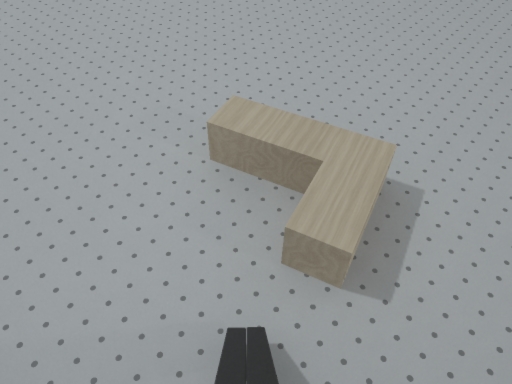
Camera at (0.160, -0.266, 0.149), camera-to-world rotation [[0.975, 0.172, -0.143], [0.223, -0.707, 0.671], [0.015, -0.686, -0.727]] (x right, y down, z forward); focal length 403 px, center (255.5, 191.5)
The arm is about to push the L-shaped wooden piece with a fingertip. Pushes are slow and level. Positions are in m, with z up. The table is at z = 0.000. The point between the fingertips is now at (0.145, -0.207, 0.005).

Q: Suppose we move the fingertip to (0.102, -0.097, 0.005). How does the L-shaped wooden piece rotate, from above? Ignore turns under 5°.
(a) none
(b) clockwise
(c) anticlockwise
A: b

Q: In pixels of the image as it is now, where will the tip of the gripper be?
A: (218, 138)

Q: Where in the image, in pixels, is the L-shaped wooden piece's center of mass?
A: (307, 172)
